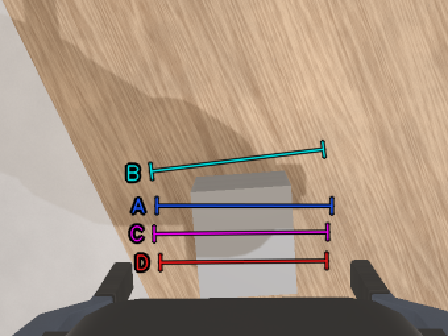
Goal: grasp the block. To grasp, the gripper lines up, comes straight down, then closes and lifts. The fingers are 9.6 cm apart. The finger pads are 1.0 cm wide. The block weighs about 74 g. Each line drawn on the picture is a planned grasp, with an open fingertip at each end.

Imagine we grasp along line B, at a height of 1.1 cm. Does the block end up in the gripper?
No
